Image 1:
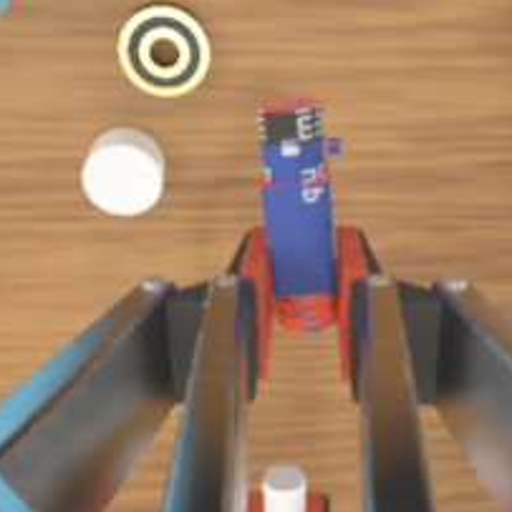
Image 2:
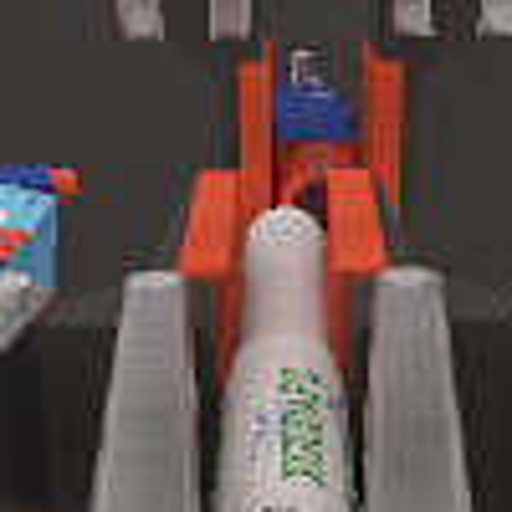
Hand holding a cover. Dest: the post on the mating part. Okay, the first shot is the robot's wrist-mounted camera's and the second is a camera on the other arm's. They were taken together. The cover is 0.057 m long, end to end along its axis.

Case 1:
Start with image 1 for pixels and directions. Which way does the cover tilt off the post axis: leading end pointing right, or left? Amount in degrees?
right, 4°

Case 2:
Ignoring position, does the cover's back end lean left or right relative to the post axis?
left

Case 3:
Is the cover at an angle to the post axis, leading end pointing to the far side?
yes

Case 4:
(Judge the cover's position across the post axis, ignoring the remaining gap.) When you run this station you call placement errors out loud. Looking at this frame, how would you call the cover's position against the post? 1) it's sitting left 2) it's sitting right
2

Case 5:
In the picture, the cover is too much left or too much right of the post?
Too much right

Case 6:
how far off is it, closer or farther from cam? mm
farther, 9.2 mm

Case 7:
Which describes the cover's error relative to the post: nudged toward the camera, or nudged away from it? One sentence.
It's nudged away from the camera.
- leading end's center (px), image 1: x=307, y=317
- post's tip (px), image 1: x=284, y=478
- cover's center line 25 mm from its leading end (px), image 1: x=300, y=231
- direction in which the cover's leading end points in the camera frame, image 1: [0.09, 0.90, 0.42]
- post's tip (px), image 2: x=285, y=244
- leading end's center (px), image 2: x=324, y=209
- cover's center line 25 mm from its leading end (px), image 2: x=311, y=157
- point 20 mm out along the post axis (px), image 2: x=286, y=202
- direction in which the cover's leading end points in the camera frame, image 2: [0.03, 0.42, -0.91]
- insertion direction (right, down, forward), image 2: [-0.05, 0.33, -0.94]
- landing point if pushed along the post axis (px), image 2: x=331, y=304
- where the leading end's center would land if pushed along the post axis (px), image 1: x=308, y=456

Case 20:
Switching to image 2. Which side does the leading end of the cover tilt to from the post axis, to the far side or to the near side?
far side
